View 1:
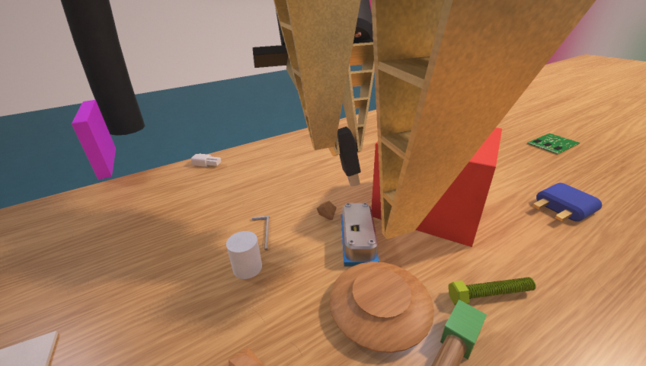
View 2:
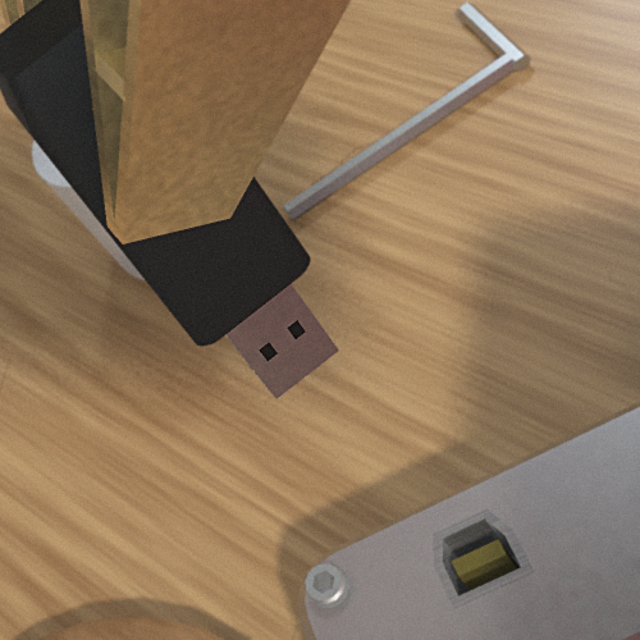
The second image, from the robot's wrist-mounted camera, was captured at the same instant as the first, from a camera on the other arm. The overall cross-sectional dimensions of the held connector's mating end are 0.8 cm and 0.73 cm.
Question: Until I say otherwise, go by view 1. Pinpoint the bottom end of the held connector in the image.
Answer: (354, 183)
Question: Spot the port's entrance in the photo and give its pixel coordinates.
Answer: (355, 228)
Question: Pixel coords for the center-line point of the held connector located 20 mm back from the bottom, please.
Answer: (349, 162)
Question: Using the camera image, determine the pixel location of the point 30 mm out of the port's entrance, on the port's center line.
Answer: (356, 200)
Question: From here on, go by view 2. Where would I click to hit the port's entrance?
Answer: (476, 555)
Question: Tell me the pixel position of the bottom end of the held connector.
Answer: (292, 358)
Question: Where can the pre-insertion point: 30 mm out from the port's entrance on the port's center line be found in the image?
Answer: (389, 445)
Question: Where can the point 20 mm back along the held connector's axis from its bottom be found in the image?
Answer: (196, 229)
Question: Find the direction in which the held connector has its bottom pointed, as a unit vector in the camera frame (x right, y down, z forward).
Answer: [0.56, 0.69, 0.45]
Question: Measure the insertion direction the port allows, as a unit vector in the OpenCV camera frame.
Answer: [0.53, 0.58, 0.62]
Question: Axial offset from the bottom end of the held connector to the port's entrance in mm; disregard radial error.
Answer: 49.2 mm
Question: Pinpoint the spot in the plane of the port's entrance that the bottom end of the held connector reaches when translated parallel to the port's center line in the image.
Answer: (449, 550)
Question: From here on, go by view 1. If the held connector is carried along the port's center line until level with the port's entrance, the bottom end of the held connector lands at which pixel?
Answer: (353, 230)
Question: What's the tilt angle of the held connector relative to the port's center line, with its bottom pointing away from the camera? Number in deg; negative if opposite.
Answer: 1.7
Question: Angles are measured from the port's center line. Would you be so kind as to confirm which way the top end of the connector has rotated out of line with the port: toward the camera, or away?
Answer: Toward
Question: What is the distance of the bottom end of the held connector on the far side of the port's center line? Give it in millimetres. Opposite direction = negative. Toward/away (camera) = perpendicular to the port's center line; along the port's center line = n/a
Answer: -2.9
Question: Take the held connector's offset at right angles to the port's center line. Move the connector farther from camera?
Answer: Yes
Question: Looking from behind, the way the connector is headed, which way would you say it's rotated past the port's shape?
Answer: Counterclockwise.
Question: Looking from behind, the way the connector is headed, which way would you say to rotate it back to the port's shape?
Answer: Clockwise.
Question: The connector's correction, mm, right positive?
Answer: 1.8 mm
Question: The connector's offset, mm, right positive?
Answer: -1.8 mm
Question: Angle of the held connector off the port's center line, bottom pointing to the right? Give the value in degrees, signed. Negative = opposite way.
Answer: 11.3
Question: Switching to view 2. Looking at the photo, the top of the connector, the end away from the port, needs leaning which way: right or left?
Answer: right
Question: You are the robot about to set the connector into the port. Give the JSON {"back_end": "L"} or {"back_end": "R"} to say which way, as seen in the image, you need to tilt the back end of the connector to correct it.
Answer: {"back_end": "R"}
